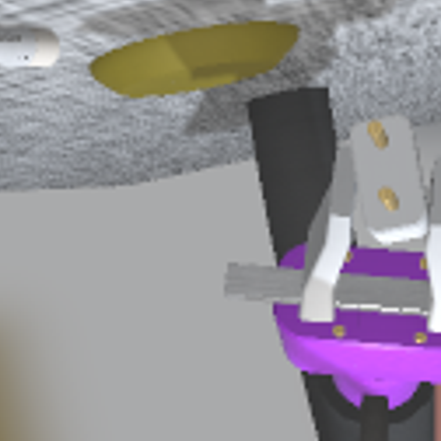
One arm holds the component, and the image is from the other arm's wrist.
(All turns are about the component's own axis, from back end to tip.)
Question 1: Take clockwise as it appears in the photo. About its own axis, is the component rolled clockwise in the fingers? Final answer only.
no
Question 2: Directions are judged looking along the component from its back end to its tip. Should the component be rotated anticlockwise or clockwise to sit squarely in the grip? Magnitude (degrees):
anticlockwise, 16°
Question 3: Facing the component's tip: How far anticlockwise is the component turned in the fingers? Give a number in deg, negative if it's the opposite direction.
16
